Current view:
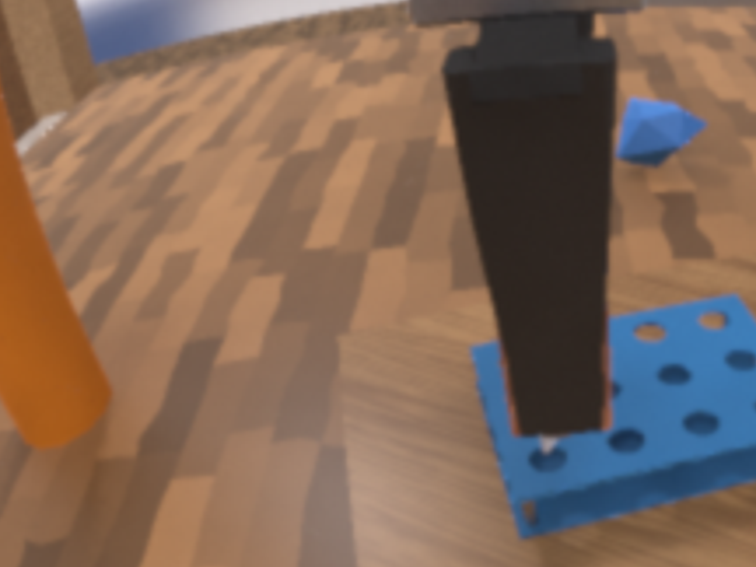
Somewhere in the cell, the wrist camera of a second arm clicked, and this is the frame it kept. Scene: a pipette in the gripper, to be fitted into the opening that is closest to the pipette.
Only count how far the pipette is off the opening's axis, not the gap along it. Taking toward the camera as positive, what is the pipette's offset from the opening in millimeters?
7 mm

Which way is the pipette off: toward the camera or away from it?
Toward the camera, 7 mm.
